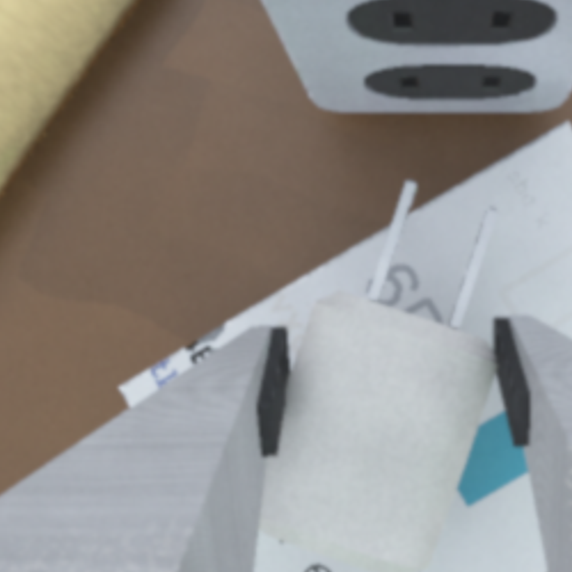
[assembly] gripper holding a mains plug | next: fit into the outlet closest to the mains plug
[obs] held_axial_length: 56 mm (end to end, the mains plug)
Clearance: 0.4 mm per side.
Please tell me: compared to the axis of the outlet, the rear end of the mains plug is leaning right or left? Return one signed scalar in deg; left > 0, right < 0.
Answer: 18
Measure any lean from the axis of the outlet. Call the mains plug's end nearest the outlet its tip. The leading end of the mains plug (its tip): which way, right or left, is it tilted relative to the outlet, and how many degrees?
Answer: Right, 18°
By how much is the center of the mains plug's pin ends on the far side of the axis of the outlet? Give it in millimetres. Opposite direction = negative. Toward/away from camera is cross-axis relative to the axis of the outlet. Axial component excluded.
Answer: -3.4
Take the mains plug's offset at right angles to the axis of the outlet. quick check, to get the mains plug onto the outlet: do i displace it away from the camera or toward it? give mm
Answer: away from the camera, 3.4 mm
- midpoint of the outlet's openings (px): [450, 83]
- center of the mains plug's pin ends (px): [451, 196]
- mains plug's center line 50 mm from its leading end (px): [345, 512]
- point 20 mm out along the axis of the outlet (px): [451, 209]
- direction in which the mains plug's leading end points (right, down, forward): [0.32, -0.95, 0.02]
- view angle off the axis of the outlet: 75°
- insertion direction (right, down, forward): [0.01, -1.00, 0.05]
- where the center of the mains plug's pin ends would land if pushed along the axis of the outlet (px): [450, 77]
